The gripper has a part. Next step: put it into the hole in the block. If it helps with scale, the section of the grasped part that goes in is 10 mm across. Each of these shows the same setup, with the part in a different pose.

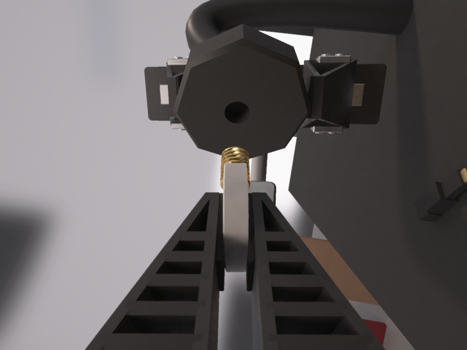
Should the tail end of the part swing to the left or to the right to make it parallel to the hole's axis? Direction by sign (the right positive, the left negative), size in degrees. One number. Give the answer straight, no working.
0
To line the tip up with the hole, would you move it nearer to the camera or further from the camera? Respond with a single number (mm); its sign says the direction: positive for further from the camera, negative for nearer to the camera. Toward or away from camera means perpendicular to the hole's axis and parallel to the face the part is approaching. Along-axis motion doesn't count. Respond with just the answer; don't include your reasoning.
-1.8
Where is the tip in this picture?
x=235, y=155
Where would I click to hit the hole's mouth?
x=237, y=112
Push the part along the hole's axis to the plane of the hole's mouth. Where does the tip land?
x=235, y=116

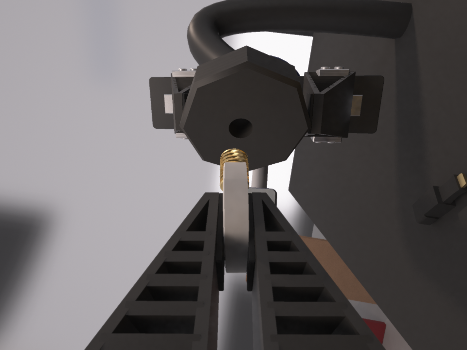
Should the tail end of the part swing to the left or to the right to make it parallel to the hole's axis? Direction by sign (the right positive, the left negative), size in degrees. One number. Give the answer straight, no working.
-1
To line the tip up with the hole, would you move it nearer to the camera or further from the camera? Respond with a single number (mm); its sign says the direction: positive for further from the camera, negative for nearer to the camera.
5.2
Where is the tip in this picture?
x=234, y=157
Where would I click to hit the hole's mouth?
x=240, y=128
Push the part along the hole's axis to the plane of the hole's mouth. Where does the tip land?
x=234, y=118
